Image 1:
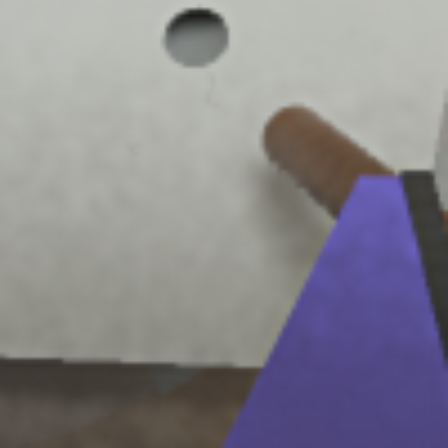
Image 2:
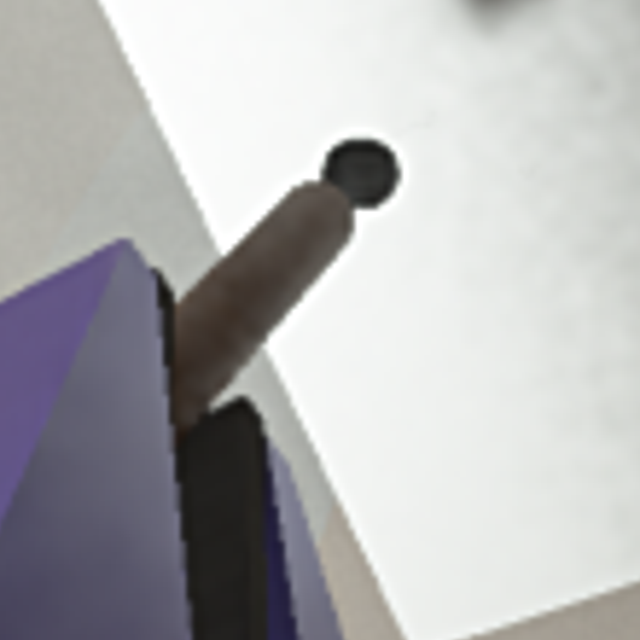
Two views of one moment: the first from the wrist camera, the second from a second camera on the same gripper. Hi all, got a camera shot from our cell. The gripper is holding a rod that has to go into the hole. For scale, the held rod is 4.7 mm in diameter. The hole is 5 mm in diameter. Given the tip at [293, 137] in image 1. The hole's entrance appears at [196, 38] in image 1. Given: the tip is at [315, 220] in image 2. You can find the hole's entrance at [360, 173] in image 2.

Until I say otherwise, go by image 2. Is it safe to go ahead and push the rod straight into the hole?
No. Swing the rod's tail end 13.6° to the right and 4.5° away from the viewer, pivoting on its tip. Shift the rod 2 mm to the right and 4 mm away from the viewer. Then push it straight in.
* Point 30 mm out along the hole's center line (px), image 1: [259, 236]
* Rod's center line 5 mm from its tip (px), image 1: [321, 160]
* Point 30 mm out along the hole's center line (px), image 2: [345, 392]
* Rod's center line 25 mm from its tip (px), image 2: [173, 374]
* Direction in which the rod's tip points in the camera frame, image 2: [0.30, -0.37, 0.88]
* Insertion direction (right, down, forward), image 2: [0.07, -0.48, 0.88]
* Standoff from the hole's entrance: 17 mm
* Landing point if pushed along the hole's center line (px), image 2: [326, 112]
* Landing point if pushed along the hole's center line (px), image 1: [255, 37]
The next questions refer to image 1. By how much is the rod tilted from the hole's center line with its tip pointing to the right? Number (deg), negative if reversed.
-13.5
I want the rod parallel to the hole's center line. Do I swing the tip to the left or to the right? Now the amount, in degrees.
Right, 13.5°
